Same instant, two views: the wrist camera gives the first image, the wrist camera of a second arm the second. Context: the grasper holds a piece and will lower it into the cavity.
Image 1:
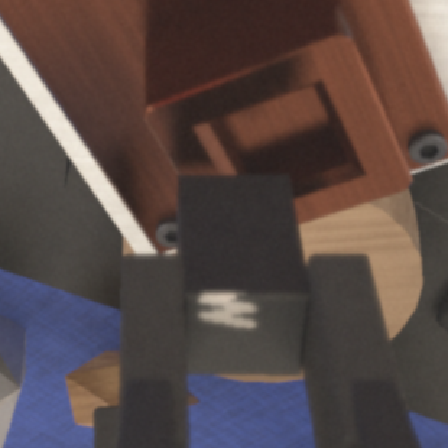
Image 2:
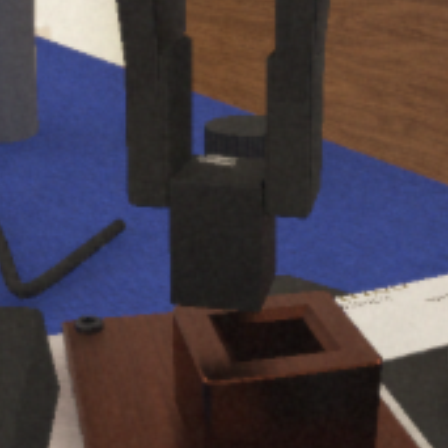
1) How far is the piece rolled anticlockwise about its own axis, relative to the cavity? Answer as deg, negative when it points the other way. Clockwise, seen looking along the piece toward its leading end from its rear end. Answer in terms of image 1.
-25
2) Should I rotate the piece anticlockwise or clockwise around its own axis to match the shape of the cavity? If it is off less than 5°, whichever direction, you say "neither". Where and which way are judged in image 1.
anticlockwise
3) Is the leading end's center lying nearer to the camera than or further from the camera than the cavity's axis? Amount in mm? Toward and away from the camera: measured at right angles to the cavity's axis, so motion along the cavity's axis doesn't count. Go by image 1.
further, 2.4 mm
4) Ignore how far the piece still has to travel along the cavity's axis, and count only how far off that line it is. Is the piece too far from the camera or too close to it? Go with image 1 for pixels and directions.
Too far from the camera, by 2.4 mm.
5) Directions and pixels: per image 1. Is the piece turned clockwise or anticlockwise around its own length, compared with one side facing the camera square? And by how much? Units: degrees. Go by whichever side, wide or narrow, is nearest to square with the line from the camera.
clockwise, 7°
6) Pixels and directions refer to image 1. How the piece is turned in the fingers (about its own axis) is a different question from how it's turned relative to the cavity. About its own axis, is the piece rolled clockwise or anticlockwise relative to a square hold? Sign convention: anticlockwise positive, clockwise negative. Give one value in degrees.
0
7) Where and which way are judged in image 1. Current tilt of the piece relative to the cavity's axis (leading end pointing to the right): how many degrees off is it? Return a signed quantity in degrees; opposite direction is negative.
0
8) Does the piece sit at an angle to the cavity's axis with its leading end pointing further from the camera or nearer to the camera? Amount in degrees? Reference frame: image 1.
0°
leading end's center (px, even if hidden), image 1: (230, 212)
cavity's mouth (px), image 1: (281, 151)
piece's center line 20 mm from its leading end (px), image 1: (243, 333)
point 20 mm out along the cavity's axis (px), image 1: (300, 259)
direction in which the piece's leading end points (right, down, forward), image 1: [0.03, -0.58, 0.81]
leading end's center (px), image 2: (224, 292)
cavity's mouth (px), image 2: (272, 331)
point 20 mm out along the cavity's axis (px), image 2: (274, 219)
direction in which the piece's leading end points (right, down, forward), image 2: [0.00, 0.97, 0.25]
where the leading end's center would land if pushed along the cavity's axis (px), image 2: (224, 337)
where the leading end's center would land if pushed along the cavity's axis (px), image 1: (226, 171)
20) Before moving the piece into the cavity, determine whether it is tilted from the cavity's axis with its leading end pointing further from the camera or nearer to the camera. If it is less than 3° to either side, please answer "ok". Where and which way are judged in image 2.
ok
